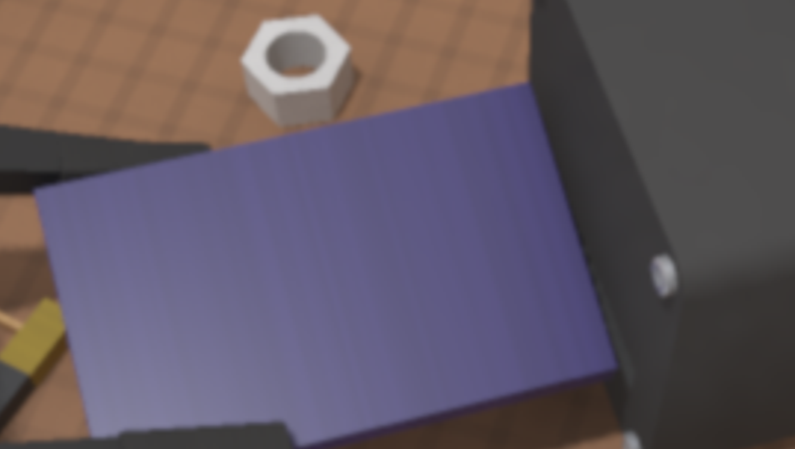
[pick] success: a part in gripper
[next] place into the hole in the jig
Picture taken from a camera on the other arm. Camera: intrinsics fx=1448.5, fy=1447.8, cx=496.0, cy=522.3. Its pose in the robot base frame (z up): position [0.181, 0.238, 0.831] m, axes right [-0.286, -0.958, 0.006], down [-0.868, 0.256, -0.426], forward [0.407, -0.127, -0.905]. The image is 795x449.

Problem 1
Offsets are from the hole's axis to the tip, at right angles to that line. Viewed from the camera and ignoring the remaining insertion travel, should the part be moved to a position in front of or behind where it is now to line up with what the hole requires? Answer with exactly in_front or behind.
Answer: behind
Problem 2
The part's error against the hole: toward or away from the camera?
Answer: Toward
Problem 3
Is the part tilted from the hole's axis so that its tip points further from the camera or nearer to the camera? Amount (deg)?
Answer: Nearer, 0.2°
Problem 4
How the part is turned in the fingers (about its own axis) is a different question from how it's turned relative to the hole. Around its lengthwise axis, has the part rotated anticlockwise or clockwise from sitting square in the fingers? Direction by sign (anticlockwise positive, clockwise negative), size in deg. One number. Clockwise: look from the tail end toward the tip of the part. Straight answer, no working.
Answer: -13.3
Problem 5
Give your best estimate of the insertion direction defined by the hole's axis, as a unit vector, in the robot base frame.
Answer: [0.00, -1.00, 0.00]
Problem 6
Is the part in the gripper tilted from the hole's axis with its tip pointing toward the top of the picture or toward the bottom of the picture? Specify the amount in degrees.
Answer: Down, 0.4°
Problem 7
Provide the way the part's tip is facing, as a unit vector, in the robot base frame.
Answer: [-0.01, -1.00, 0.00]
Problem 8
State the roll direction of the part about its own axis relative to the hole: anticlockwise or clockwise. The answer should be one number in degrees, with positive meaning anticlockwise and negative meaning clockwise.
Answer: -13.4
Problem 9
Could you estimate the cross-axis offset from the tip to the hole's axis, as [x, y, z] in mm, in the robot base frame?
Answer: [0.0, 0.0, -8.8]
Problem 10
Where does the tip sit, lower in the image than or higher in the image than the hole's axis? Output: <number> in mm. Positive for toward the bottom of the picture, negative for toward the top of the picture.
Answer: -5.0
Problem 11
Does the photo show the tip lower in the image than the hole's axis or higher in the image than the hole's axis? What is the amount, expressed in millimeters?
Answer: Higher, 5.0 mm
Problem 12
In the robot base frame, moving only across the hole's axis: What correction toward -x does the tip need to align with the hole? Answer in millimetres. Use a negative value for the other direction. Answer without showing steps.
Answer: 0.0
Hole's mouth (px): [583, 254]
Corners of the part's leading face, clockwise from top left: [529, 81], [617, 367], [612, 378], [526, 98]
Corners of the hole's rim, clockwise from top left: [539, 127], [634, 370], [631, 390], [537, 150]
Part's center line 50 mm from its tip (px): [289, 294]
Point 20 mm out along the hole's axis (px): [477, 280]
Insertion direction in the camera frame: [0.96, -0.26, 0.13]
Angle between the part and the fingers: 20.7°
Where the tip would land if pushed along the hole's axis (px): [586, 224]
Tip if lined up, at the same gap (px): [568, 258]
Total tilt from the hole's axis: 0.5°
